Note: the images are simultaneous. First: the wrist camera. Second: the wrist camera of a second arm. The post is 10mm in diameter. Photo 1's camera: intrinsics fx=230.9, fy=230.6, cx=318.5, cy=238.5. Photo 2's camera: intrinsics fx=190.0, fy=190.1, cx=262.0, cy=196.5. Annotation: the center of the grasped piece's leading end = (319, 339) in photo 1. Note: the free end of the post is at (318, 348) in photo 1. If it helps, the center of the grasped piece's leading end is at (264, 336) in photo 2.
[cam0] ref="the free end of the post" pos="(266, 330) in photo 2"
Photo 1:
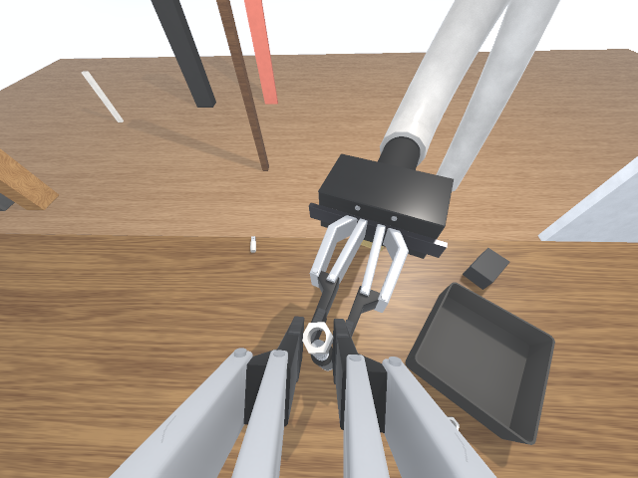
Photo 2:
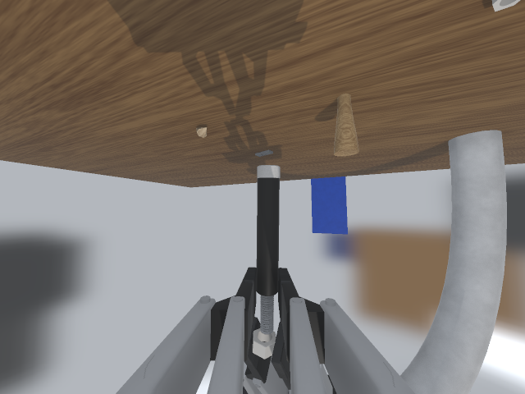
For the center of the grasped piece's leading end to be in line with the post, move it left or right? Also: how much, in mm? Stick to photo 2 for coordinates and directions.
Right, 1.5 mm
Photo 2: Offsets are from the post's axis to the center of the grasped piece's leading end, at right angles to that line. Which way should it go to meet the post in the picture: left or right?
Right
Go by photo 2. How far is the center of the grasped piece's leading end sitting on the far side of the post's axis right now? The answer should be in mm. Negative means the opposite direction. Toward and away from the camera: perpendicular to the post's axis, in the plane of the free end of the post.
-4.6
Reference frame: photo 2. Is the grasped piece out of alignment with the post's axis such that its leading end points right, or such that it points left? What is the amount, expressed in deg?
Right, 4.9°
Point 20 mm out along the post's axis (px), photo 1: (315, 343)
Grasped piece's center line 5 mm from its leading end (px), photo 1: (317, 338)
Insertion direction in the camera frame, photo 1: [0.08, 0.52, 0.85]
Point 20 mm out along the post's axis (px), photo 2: (266, 356)
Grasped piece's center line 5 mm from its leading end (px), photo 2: (264, 342)
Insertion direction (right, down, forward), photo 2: [0.01, -1.00, -0.02]
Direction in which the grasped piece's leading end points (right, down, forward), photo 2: [0.09, -0.99, -0.06]
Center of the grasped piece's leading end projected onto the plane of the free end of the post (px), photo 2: (264, 334)
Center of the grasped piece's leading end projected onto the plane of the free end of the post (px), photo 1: (319, 339)
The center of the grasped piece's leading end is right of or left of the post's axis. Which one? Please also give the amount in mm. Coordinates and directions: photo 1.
Right, 0.5 mm
